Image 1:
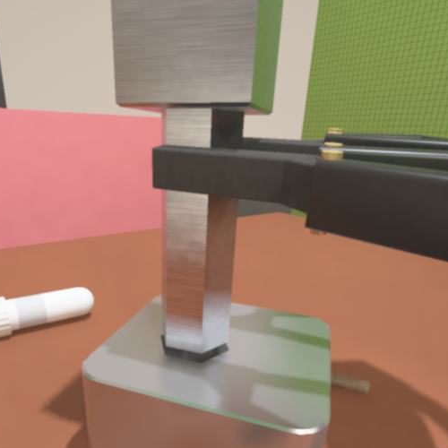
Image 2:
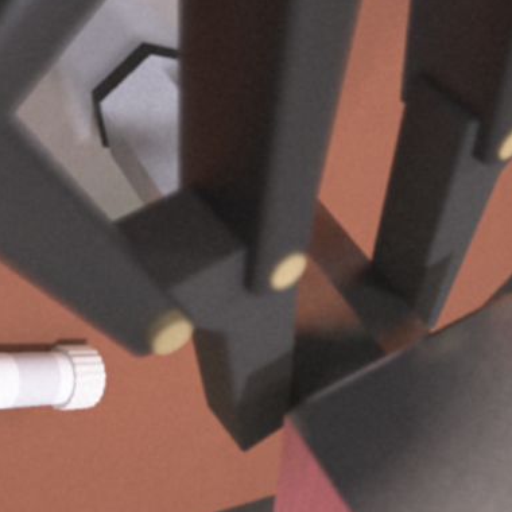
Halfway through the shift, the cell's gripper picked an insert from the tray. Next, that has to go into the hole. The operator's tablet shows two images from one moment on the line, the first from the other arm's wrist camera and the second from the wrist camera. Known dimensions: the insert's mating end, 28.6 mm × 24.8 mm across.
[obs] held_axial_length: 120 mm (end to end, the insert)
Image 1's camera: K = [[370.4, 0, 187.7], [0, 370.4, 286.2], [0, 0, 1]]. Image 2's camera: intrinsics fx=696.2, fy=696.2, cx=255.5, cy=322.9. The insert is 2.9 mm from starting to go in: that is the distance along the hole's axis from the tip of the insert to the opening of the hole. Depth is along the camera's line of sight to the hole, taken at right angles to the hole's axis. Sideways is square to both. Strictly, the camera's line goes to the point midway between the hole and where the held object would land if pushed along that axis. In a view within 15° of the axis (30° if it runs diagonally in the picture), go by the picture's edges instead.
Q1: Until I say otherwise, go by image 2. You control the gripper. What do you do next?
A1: It's lined up and straight, so push it straight in.
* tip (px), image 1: (194, 336)
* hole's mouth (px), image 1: (193, 342)
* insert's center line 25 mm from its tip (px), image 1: (195, 279)
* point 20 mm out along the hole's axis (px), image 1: (195, 298)
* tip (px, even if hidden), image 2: (156, 109)
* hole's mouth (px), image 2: (151, 101)
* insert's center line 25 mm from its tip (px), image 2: (210, 181)
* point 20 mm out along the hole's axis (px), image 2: (192, 157)
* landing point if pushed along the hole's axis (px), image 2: (150, 101)
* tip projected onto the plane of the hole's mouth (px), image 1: (193, 342)
